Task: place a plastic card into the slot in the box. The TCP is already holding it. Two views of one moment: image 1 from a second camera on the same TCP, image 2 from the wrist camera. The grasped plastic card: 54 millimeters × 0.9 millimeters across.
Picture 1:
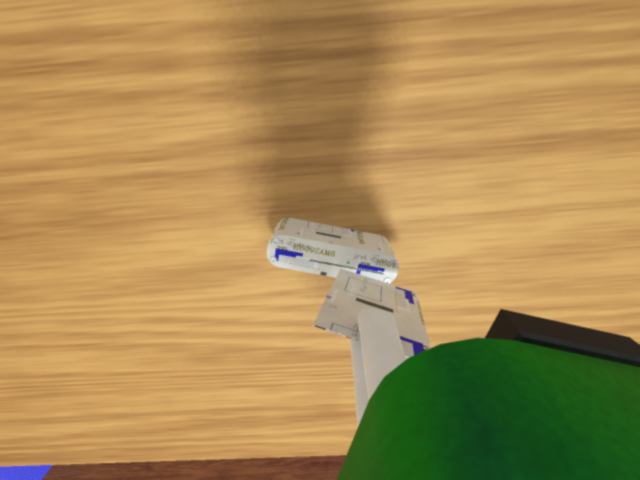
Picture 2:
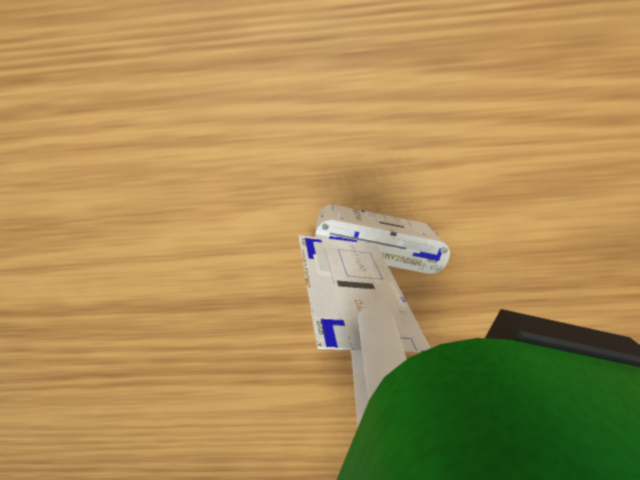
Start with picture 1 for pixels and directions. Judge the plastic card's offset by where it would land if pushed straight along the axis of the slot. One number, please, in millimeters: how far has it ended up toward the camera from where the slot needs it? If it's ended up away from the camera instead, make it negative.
-9.2 mm

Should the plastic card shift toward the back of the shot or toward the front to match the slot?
Toward the front

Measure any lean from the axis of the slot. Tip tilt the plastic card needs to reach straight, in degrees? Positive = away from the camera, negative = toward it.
-13°

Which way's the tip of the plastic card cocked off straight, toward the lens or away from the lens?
Away

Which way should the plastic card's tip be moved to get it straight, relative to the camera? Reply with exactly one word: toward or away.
toward

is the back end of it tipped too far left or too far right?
left

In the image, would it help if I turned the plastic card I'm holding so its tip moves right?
No

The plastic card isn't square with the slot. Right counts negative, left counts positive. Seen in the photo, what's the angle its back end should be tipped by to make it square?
-8°

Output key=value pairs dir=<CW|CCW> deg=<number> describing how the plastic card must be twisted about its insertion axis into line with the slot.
dir=CCW deg=2

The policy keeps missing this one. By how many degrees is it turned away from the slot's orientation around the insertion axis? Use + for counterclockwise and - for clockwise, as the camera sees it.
-2°

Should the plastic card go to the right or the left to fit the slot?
It should go to the left.
